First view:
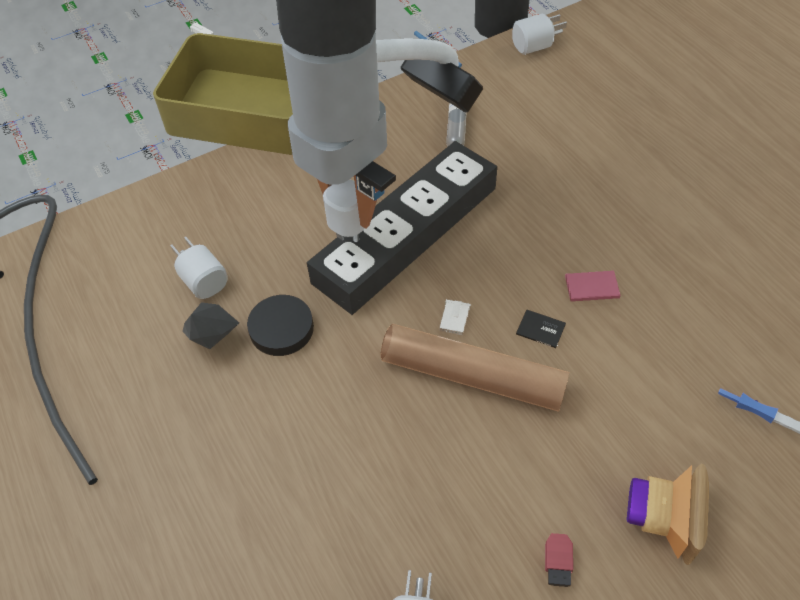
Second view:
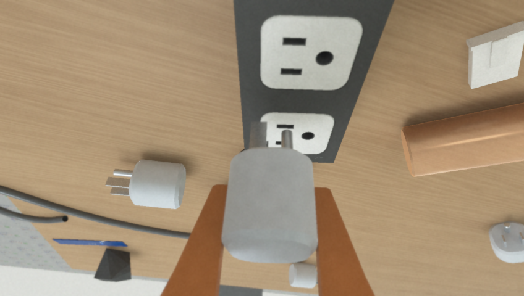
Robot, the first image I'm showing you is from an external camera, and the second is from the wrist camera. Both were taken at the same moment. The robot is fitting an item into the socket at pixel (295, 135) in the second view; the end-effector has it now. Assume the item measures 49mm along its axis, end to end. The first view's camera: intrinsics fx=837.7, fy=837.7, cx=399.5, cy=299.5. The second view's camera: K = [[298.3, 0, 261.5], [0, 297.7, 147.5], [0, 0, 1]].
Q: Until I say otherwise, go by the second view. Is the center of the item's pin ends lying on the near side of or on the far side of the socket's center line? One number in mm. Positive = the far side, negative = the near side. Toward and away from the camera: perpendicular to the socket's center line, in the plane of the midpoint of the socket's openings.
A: -14

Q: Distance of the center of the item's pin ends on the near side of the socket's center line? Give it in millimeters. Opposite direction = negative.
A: 14
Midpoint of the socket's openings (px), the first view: (349, 261)
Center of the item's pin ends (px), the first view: (350, 236)
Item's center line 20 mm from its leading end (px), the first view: (348, 219)
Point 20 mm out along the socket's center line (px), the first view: (347, 244)
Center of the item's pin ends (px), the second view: (272, 132)
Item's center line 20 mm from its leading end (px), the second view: (271, 173)
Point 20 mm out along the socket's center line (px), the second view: (296, 172)
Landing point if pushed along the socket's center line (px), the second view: (273, 115)
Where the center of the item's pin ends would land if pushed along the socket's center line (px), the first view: (351, 243)
